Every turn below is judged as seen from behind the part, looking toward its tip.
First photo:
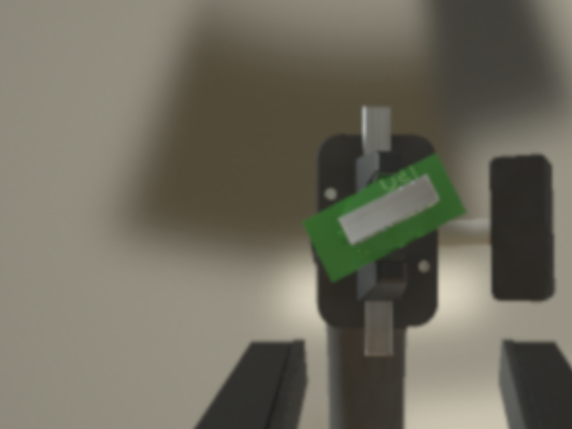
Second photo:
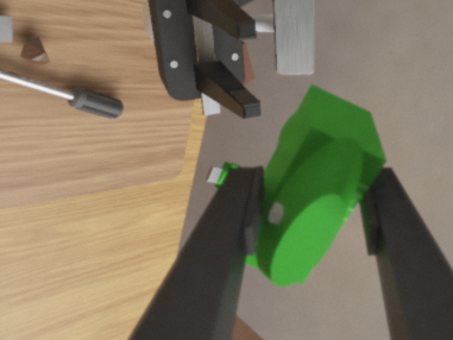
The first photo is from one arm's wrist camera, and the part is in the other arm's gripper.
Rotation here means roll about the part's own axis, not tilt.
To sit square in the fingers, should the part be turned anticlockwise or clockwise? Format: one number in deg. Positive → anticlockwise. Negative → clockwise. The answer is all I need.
27
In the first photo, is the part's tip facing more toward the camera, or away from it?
toward
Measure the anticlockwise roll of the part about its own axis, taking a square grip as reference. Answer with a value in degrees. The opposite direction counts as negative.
-27
